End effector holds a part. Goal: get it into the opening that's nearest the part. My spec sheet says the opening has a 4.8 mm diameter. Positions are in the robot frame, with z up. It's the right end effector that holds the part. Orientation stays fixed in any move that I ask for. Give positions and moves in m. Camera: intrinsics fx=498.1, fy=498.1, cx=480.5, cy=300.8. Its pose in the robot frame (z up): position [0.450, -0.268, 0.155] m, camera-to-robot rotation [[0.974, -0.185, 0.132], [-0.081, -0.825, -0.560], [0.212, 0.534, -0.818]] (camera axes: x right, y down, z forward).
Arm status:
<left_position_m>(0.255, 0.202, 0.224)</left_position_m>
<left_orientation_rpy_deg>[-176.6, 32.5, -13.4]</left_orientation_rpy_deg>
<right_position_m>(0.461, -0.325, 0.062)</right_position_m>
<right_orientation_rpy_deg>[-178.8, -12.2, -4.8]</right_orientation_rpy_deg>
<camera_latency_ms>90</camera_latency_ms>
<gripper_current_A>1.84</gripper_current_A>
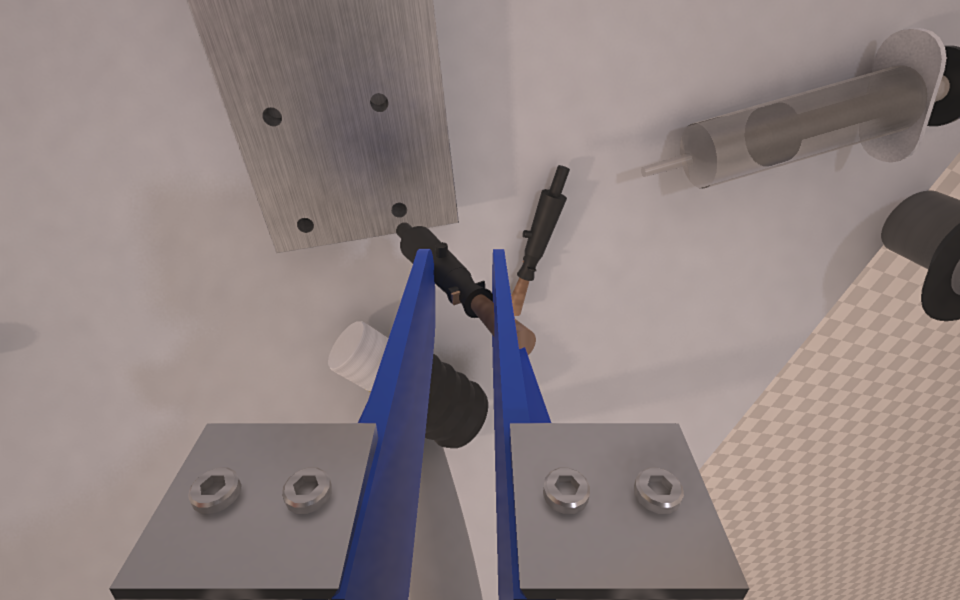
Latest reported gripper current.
1.84 A
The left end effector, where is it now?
(0.255, 0.202, 0.224)
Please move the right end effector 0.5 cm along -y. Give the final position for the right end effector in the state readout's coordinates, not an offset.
(0.461, -0.330, 0.062)
